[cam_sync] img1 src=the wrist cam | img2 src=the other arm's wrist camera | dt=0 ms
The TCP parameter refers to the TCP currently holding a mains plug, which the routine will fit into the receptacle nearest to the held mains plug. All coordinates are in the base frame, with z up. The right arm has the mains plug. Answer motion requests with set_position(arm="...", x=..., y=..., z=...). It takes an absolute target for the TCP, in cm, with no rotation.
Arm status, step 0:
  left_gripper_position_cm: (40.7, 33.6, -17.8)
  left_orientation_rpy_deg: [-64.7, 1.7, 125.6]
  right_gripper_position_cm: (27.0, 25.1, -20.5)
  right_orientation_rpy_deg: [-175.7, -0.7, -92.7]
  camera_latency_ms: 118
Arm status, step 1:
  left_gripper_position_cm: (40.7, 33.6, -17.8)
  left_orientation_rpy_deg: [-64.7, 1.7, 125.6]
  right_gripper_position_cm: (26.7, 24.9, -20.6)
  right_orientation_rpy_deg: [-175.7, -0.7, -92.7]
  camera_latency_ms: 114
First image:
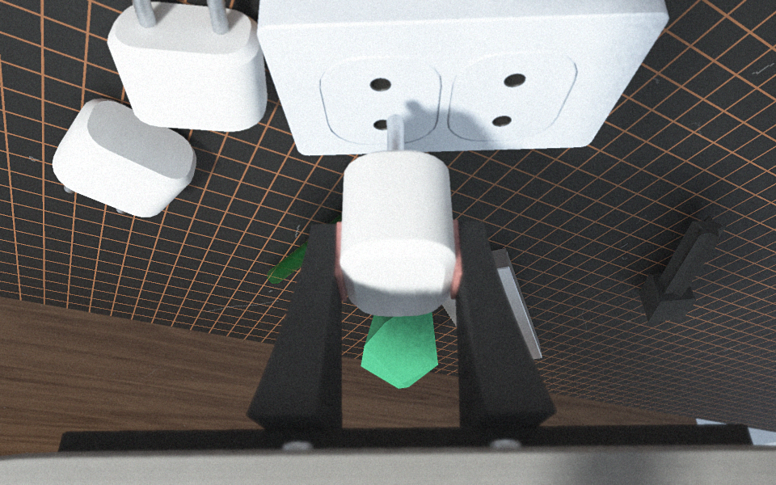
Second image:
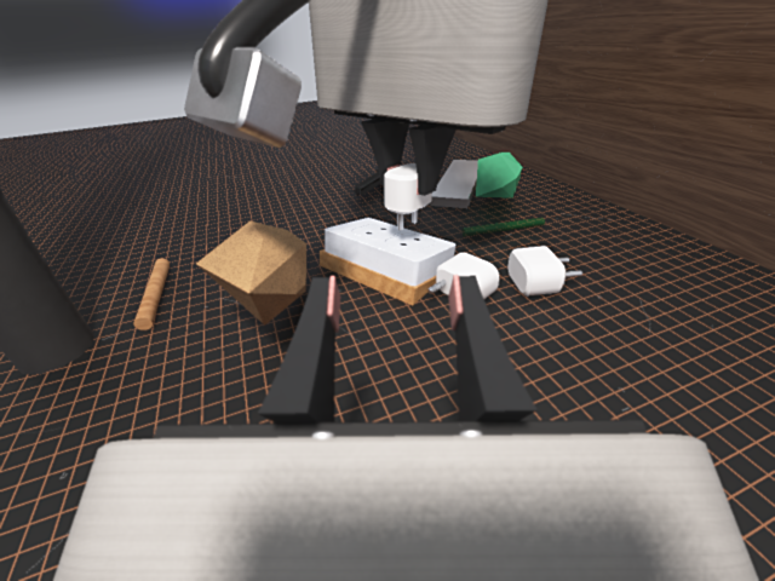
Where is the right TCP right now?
(26.7, 24.9, -20.6)
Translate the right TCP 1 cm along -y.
set_position(arm="right", x=26.7, y=23.9, z=-20.6)
